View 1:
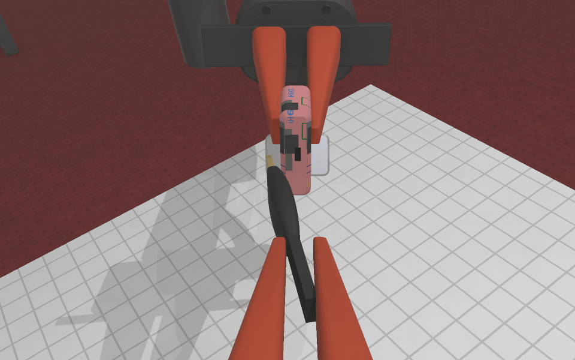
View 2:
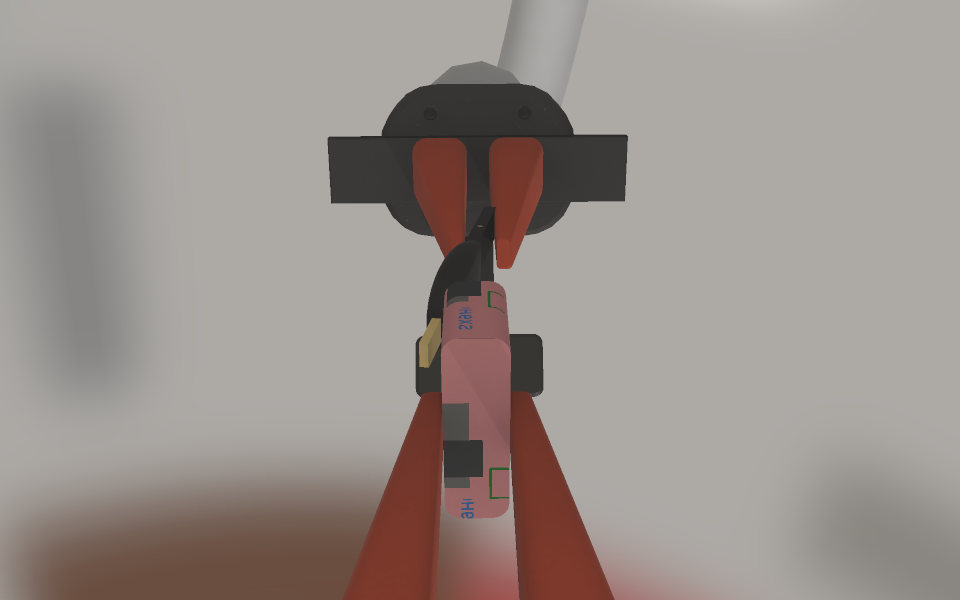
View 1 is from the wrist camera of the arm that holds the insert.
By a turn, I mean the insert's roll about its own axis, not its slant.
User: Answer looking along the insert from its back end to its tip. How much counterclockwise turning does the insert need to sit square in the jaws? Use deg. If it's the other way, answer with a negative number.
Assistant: 0
